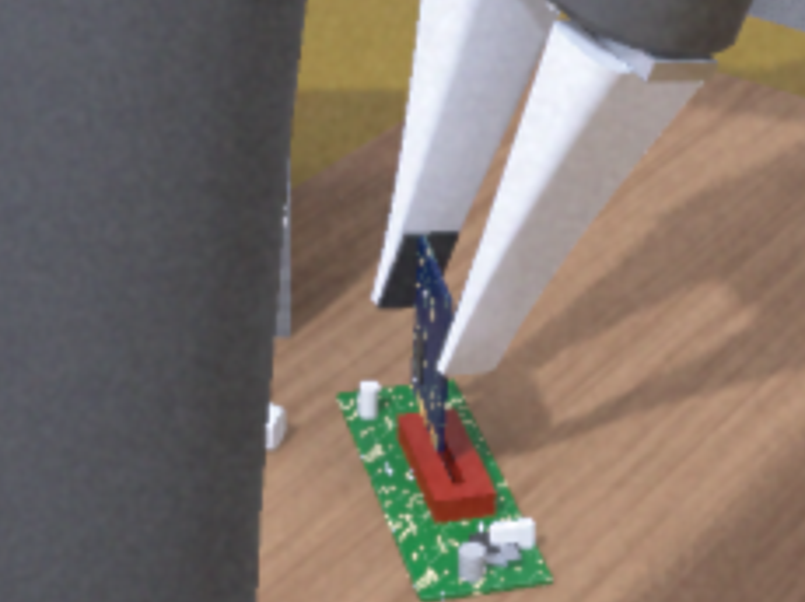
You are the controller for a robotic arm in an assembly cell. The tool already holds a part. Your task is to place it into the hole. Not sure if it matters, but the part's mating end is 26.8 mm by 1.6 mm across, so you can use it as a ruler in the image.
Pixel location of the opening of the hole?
[445, 453]
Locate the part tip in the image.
[426, 419]
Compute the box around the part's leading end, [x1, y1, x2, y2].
[410, 385, 443, 454]
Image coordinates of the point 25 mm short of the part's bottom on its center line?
[431, 347]
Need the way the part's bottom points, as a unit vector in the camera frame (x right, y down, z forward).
[-0.09, 0.80, 0.59]
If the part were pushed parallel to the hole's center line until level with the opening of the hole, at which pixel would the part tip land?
[426, 443]
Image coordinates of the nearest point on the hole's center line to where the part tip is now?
[446, 429]
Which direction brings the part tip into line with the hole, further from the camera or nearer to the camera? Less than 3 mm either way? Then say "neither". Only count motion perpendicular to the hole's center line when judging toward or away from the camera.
Nearer
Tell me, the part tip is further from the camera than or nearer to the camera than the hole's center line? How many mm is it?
Further, 4.5 mm
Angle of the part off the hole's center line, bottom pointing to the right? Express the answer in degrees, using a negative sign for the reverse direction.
-1
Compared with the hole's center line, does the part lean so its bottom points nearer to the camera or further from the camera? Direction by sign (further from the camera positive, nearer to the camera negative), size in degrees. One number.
10
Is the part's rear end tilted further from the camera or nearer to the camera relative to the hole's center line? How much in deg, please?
Nearer, 10°
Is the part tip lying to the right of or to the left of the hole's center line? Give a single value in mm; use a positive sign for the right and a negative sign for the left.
-5.2
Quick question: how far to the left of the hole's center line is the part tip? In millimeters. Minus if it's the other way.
5.2
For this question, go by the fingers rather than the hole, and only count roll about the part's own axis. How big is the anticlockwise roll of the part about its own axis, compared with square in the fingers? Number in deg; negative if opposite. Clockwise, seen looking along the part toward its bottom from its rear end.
-17
